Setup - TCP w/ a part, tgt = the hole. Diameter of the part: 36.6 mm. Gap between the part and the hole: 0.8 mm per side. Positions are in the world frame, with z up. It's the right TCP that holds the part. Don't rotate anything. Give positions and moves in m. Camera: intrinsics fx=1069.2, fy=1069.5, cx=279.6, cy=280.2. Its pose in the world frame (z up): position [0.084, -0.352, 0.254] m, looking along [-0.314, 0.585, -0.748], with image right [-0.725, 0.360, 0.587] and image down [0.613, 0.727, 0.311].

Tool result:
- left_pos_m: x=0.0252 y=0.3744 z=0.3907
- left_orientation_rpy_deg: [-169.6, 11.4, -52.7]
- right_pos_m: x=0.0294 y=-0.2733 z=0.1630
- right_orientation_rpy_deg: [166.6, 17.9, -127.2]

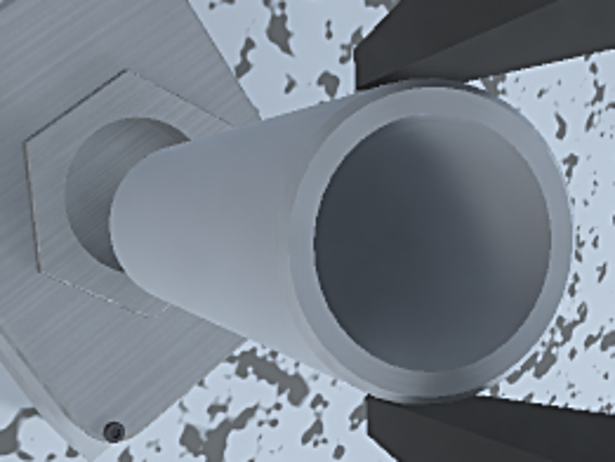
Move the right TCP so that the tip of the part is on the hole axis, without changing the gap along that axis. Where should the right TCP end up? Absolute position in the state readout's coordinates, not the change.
x=0.0294 y=-0.2806 z=0.1608
